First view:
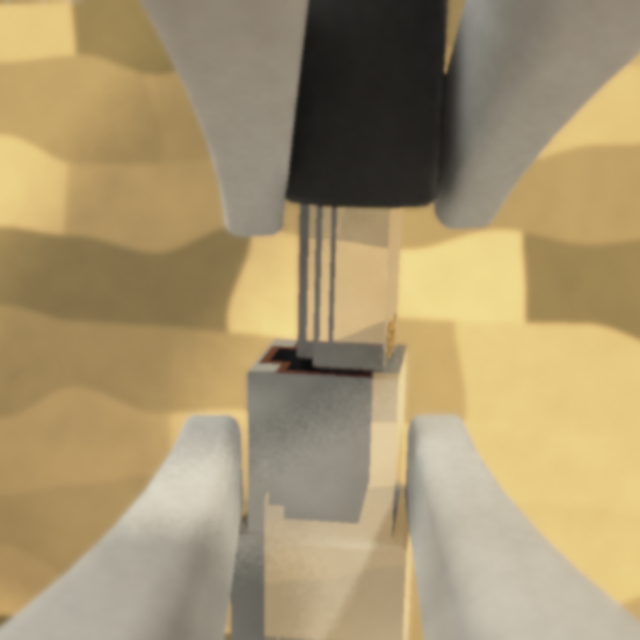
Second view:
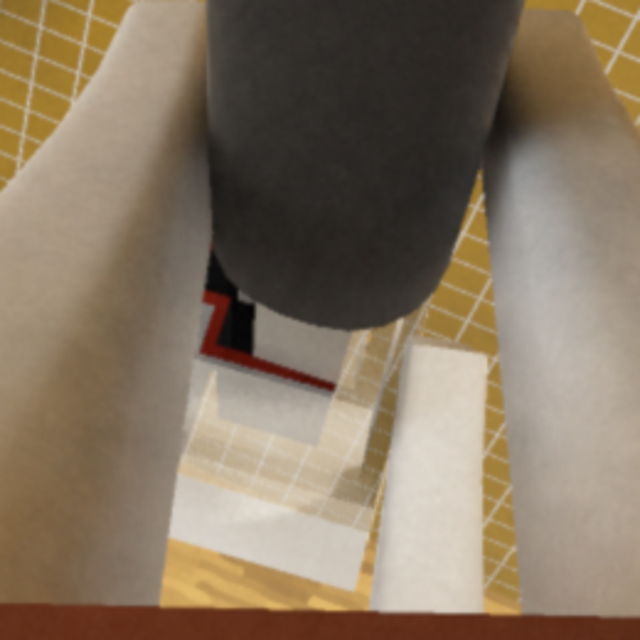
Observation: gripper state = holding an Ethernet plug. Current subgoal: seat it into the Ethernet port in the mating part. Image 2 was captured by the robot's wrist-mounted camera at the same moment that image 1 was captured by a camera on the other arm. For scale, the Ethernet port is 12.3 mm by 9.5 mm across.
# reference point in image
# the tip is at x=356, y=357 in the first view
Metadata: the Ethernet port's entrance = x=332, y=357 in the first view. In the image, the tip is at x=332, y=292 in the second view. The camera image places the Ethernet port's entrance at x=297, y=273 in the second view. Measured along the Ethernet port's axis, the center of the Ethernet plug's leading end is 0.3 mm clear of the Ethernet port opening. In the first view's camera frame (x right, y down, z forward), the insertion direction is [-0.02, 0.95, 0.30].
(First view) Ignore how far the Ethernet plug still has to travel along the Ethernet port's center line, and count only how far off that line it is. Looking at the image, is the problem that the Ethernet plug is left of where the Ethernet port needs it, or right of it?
It's right of it.

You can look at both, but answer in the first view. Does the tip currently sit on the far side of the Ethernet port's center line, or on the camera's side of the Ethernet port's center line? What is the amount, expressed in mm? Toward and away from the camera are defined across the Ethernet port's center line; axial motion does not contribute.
1.0 mm to the camera's side

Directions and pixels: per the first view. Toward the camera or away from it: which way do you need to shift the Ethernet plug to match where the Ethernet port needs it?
Away

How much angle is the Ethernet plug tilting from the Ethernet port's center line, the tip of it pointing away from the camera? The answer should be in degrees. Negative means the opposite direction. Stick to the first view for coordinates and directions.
-1.4

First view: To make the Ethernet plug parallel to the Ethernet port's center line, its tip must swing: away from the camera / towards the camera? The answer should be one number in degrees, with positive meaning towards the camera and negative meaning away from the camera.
-1.4
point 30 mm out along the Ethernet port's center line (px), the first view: x=338, y=34
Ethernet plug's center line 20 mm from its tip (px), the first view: x=363, y=146
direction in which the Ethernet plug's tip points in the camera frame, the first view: [-0.02, 0.96, 0.27]
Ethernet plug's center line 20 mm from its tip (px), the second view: x=351, y=149
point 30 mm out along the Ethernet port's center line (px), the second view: x=312, y=47
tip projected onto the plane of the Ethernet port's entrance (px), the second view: x=332, y=294
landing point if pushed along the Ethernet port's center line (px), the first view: x=356, y=360

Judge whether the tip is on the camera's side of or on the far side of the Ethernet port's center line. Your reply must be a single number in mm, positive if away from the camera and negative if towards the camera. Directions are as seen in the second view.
-1.2

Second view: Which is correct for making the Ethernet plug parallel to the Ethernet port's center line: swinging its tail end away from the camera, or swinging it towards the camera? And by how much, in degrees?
1.4° towards
